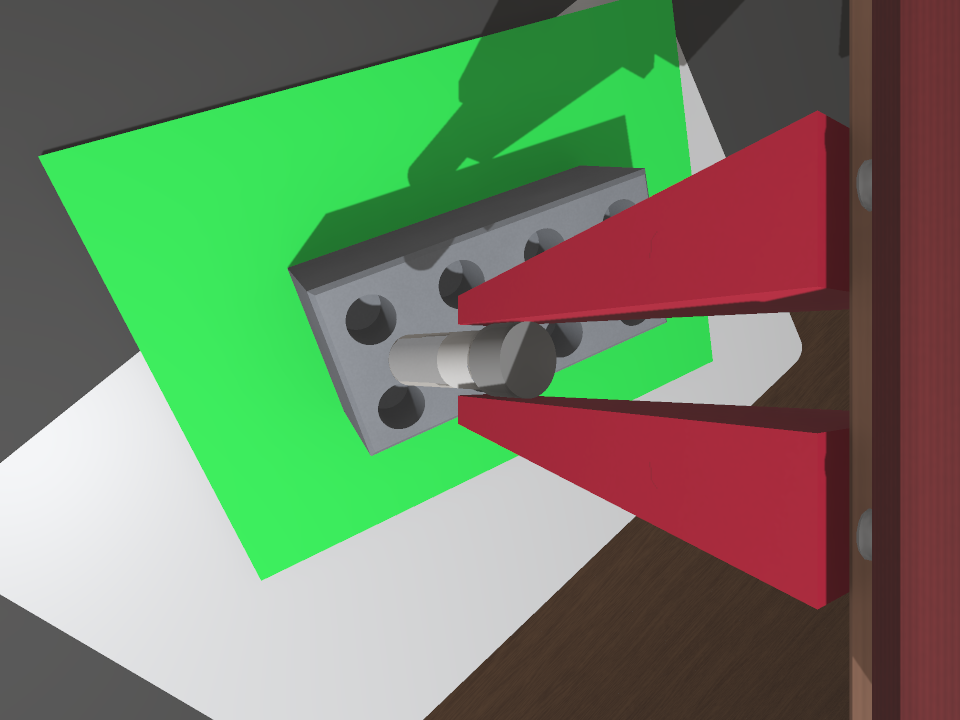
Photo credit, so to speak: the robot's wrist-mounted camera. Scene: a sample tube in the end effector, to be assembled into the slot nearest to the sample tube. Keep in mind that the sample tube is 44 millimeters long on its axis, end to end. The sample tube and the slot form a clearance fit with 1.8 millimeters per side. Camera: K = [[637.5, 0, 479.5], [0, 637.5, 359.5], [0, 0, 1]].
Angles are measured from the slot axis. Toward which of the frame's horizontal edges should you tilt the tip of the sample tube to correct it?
Toward the top edge

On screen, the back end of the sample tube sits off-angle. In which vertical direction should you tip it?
Down

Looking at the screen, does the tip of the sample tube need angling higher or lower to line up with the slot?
Higher

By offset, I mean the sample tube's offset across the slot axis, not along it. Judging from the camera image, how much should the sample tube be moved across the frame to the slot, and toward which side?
1.7 mm toward the right

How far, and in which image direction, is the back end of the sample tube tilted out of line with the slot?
16° to the right

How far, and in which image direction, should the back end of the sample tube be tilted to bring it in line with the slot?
16° to the left

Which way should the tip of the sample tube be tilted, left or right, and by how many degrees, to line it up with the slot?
Right, 16 degrees
